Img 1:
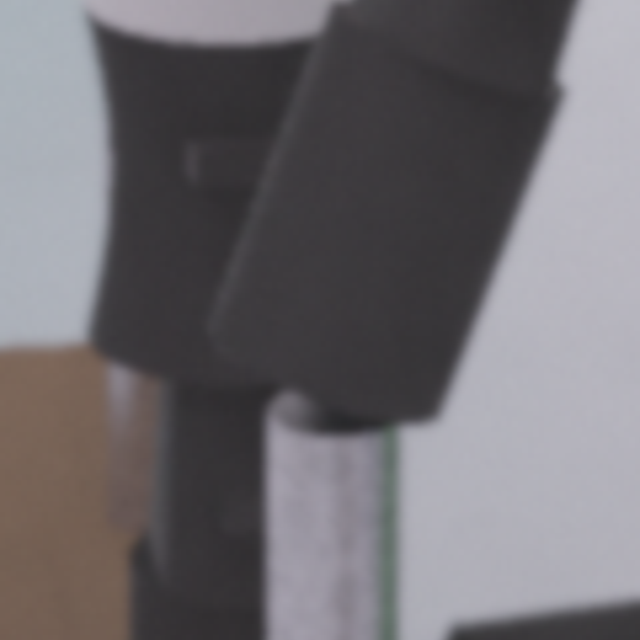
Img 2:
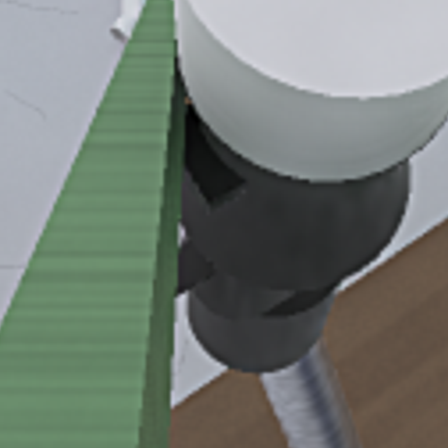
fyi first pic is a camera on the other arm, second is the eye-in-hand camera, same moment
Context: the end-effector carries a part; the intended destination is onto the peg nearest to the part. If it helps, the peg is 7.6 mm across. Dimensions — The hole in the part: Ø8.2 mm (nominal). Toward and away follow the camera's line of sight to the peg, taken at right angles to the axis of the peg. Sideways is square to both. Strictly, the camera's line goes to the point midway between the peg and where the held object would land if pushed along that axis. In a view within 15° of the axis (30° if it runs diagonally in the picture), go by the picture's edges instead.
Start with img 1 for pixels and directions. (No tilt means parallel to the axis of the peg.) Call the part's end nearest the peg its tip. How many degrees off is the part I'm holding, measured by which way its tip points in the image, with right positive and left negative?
-20°
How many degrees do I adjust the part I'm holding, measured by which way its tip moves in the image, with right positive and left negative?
20°
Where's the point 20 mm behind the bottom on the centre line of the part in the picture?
(450, 45)
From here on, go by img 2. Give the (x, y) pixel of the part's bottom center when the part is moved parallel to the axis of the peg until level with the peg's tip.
(262, 317)
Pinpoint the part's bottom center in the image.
(256, 303)
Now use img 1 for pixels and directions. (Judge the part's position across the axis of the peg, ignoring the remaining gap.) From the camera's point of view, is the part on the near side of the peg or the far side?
The near side.
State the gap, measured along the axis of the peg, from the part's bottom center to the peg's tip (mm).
2.6 mm
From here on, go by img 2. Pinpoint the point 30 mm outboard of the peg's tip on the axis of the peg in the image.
(207, 141)
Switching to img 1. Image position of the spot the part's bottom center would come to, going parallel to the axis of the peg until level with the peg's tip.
(322, 419)
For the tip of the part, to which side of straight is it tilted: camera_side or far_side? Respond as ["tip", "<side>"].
["tip", "camera_side"]
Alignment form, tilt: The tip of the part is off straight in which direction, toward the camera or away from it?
The tip is off straight by 9° toward the camera.
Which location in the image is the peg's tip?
(336, 410)
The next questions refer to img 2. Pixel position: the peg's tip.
(276, 317)
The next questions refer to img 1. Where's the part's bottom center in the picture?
(323, 376)
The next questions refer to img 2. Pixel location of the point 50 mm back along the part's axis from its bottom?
(305, 107)
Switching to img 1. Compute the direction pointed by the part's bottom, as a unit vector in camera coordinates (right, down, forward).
[-0.35, 0.92, 0.18]
